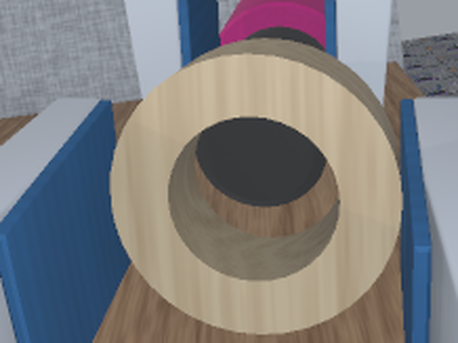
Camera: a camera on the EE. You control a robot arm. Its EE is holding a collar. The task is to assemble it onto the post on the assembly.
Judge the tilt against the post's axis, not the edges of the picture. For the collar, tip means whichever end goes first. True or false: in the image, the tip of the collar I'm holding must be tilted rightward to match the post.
False
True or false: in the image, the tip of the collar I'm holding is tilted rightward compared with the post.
True
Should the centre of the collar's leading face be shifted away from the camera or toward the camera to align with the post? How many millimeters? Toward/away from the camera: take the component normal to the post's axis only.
away, 0.6 mm
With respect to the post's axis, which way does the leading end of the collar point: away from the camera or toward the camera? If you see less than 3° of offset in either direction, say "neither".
away
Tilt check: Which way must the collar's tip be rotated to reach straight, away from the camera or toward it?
The tip must be rotated 10° toward the camera.
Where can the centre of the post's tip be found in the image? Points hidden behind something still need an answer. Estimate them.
(258, 153)
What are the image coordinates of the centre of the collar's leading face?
(268, 166)
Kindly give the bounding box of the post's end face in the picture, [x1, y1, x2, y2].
[205, 103, 312, 201]
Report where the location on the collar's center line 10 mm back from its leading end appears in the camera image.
(259, 187)
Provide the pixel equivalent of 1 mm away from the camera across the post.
6.3
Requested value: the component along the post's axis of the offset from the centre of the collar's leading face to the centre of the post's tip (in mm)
4.2 mm
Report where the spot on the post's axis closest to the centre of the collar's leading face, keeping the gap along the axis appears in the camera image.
(254, 166)
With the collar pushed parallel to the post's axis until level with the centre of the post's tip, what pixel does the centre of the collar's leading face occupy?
(272, 153)
